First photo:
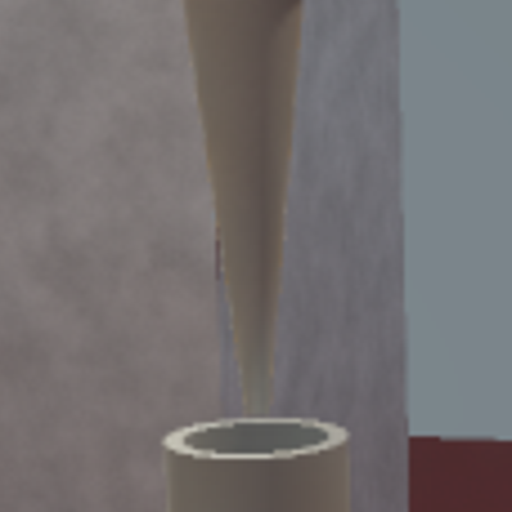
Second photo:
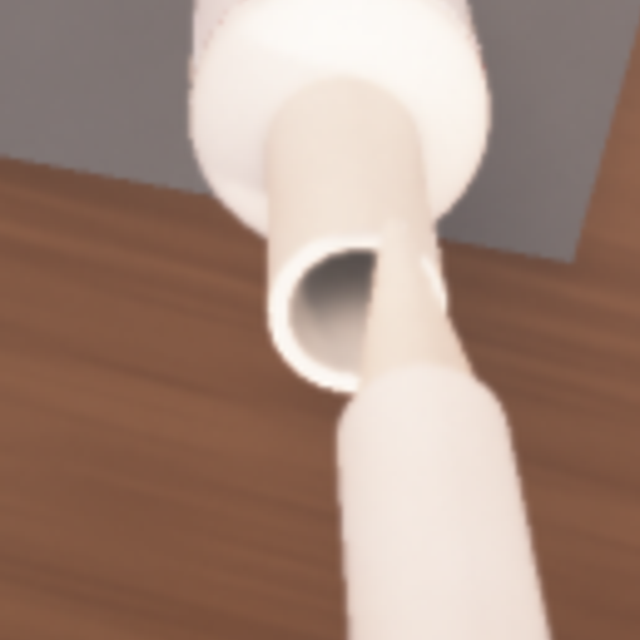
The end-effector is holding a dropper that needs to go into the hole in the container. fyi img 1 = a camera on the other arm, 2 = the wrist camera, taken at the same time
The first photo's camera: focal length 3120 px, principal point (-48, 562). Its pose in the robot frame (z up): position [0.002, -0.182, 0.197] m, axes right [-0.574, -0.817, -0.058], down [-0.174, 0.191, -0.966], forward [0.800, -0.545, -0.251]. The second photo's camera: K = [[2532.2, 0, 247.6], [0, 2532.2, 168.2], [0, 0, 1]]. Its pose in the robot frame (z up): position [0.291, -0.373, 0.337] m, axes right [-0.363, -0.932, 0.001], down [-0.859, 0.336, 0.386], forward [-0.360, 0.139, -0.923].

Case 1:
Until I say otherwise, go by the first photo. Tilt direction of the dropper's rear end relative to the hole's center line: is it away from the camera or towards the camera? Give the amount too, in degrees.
0 degrees

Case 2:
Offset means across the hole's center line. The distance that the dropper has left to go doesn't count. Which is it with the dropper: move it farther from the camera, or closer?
Move it closer to the camera, 9 mm.

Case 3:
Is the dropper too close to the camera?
No.
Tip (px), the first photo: (257, 414)
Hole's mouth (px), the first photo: (255, 437)
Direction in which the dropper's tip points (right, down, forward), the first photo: [0.06, 0.97, 0.25]
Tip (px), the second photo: (394, 227)
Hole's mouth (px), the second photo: (358, 312)
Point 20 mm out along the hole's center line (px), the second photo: (368, 423)
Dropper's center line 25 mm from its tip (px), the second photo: (412, 361)
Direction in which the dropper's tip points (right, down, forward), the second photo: [0.00, -0.39, 0.92]
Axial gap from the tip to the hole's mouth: 0 mm
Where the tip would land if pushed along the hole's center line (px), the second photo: (394, 227)
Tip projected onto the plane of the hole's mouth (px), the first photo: (257, 416)
